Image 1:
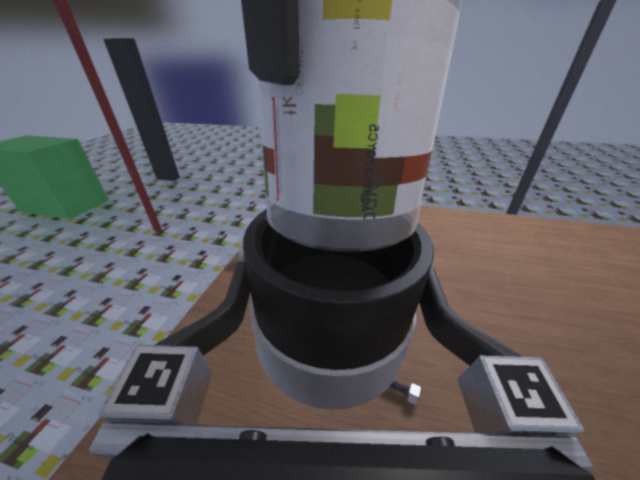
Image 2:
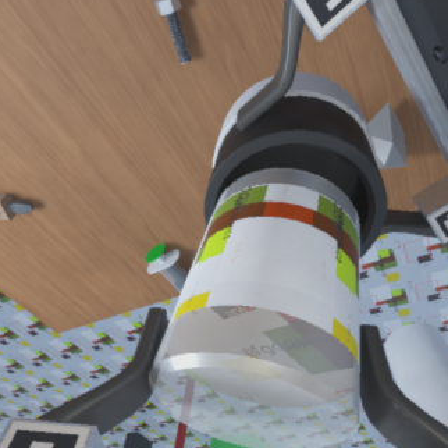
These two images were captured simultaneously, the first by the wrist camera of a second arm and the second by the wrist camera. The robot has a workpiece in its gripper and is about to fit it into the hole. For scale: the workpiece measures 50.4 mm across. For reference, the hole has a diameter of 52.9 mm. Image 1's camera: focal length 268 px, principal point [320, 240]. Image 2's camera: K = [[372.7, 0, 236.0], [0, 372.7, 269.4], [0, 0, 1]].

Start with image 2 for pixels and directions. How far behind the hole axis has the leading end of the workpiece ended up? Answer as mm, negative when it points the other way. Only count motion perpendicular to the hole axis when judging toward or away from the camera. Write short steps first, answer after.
Image 2: leading end at [284, 226], hole at [292, 219]
Image 1: leading end at [340, 219], hole at [337, 232]
Let g be the gap along the axis, d the offset away from image 2's camera, and s the offset to the right in image 2
s ≈ -2.6 mm
In image 2 it looks 2.6 mm out along the axis: 0.57 g + 0.82 d + 0.01 s = 2.6
In image 1 it looks 4.4 mm out along the axis: 0.84 g + 0.28 d - 0.47 s = 4.4
Solving: g = 3.5 mm, d = 0.7 mm
Final answer: 0.7
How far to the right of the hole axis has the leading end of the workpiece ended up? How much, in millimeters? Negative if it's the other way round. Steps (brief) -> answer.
Leading end at [284, 226], hole at [292, 219]
Gap along the axis ≈ 3.6 mm
Pushed straight in, it lands at [285, 221]
Its miss has a component of 7.3 px to the left
Scale that way ≈ 2.8 px/mm
Offset = 7.3 / 2.8 = 2.6 mm
Final answer: -2.6
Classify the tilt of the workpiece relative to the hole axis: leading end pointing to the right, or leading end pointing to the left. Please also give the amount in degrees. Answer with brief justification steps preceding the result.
Leading end at [284, 226]
50 mm back along its center line: [260, 349]
If it were straight, that would be at [283, 342]
The difference has a component of 23.3 px to the left
At about 3.83 px/mm, that's 23.3 / 3.83 = 6.1 mm
Its back end leans asin(6.1 / 50) = 7° that way, so its leading end points to the right
Final answer: right, 7°
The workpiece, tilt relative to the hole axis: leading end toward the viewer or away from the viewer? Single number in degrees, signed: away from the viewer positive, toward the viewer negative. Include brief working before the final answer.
If it were straight, the workpiece would be seen about 36° from end-on
It's seen about 42° from end-on
Its back end leans 42 - 36 = 6° away from the viewer, so its leading end points toward the viewer
Final answer: -6
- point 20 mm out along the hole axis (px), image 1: [341, 177]
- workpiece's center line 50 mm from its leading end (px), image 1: [351, 46]
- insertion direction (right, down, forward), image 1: [-0.02, 0.82, 0.57]
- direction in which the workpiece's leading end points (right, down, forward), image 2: [0.21, -0.73, 0.65]
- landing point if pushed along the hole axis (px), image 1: [339, 228]
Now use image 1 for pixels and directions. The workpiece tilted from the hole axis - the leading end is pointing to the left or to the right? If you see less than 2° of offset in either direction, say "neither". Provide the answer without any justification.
neither
